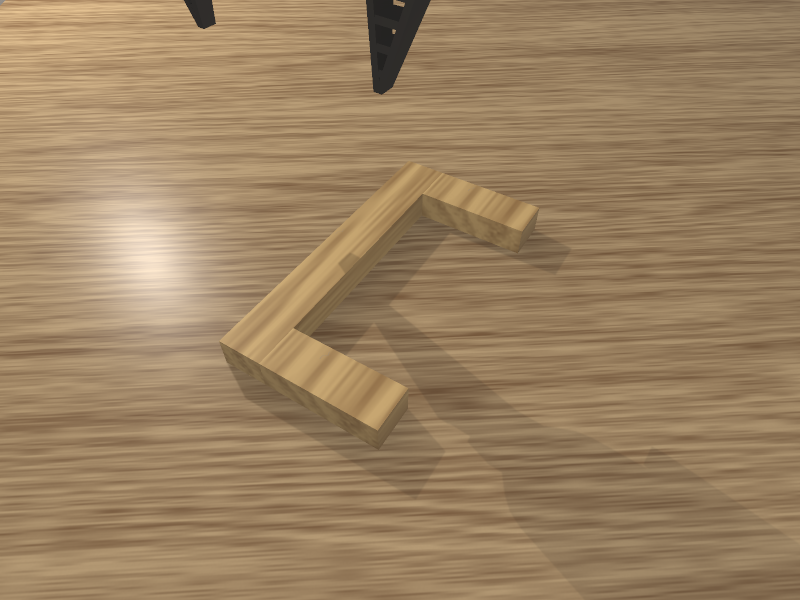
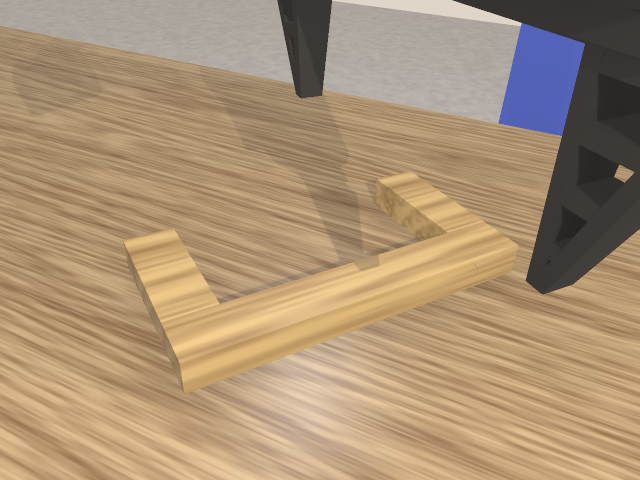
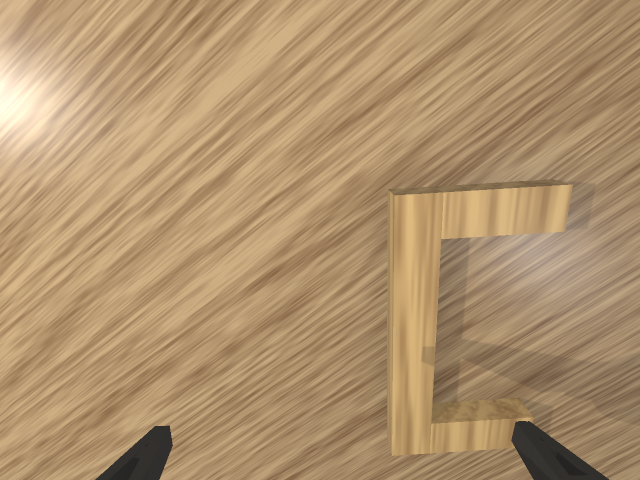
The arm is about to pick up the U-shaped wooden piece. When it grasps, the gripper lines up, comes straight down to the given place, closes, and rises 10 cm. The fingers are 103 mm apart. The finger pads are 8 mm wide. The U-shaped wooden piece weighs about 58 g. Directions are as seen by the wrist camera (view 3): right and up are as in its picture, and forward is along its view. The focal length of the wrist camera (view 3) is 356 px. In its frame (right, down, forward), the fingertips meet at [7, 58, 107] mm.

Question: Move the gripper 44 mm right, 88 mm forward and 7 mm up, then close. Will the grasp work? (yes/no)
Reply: yes
